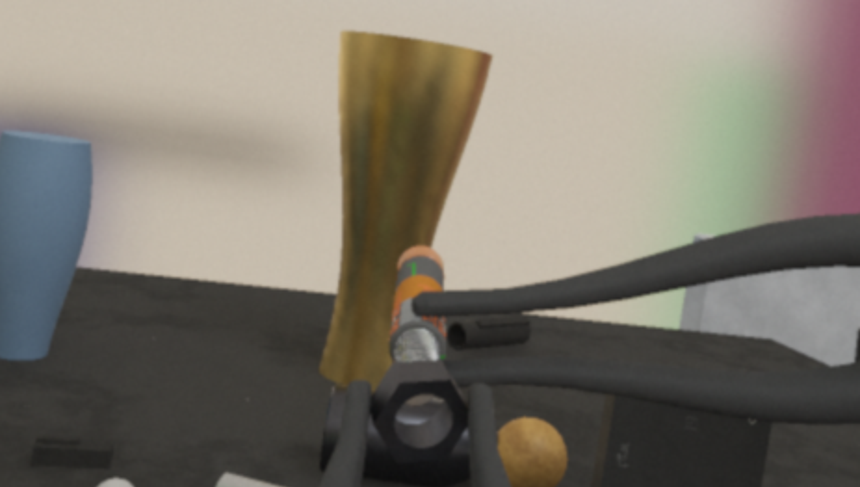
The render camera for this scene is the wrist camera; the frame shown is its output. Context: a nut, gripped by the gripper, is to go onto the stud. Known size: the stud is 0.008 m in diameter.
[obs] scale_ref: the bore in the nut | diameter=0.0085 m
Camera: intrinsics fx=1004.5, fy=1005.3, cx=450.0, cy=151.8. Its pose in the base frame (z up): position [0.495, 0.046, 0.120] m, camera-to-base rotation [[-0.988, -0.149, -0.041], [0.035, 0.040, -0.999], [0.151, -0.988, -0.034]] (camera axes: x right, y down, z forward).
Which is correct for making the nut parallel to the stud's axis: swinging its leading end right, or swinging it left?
right

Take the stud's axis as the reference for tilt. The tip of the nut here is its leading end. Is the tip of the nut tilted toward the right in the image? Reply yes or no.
no

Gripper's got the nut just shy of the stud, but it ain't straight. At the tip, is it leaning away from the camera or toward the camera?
Toward

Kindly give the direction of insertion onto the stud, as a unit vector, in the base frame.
[0.00, -0.99, 0.12]

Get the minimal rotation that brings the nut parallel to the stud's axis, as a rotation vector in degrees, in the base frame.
[4, -1, -12]

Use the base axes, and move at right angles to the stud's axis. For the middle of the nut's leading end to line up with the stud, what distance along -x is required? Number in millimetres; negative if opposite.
0

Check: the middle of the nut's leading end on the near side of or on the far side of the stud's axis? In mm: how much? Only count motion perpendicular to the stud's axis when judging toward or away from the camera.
near side, 2 mm

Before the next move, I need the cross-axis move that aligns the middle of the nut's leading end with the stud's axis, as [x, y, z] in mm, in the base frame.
[-0.1, -0.2, -1.8]
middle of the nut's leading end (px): (415, 398)
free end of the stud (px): (415, 383)
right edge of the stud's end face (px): (439, 384)
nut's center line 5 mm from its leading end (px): (421, 415)
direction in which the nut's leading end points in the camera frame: [-0.21, -0.25, 0.95]
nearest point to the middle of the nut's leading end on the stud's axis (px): (414, 409)
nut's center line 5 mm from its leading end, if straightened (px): (415, 412)
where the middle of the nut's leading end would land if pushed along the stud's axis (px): (416, 373)
